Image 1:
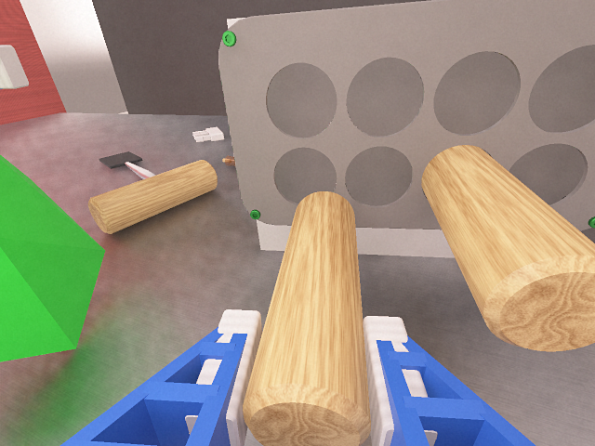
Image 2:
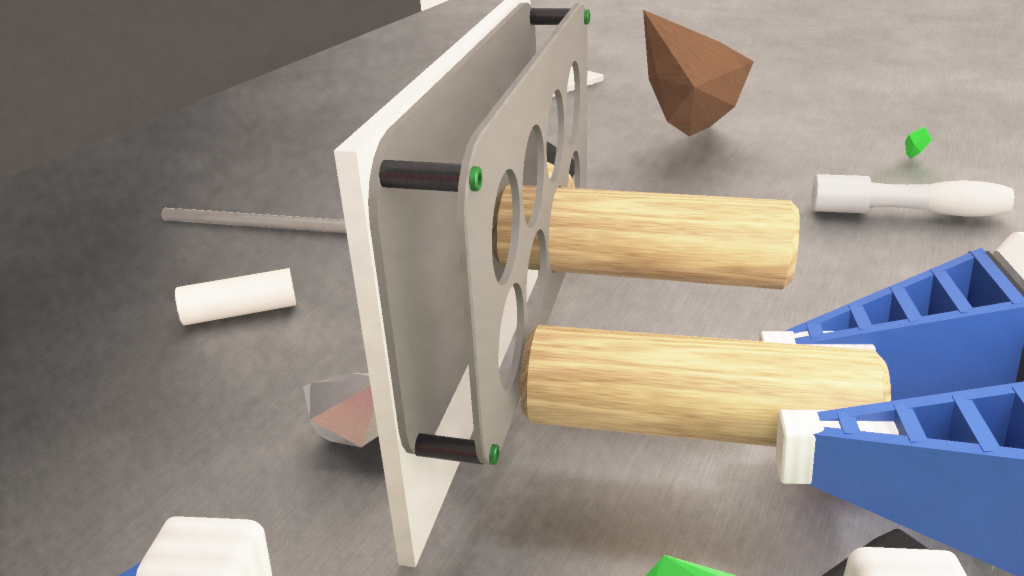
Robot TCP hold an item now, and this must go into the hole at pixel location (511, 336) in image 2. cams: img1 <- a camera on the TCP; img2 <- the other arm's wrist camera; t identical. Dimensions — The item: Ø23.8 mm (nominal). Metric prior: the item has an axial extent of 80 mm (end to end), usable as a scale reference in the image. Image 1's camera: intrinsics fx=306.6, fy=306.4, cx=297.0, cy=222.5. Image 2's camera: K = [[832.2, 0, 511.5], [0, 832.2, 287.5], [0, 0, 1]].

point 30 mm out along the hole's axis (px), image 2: [645, 349]
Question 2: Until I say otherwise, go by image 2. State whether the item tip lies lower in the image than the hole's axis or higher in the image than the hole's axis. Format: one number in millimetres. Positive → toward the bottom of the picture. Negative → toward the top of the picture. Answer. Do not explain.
8.2
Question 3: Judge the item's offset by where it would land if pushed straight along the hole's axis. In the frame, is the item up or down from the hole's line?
It's down from the line in the frame.
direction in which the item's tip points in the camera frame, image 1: [0.12, -0.50, 0.86]
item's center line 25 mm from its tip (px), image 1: [321, 252]
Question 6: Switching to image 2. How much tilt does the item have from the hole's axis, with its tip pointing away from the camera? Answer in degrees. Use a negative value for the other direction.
-1
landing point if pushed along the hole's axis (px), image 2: [521, 372]
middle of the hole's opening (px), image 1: [304, 178]
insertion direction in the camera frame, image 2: [-0.97, -0.08, 0.22]
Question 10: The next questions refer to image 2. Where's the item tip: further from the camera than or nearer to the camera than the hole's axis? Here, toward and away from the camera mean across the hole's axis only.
further
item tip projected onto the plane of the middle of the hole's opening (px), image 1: [324, 214]
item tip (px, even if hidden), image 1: [324, 216]
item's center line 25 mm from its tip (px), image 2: [631, 382]
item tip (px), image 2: [527, 373]
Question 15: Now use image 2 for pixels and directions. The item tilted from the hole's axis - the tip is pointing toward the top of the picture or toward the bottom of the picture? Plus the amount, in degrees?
1 degree down
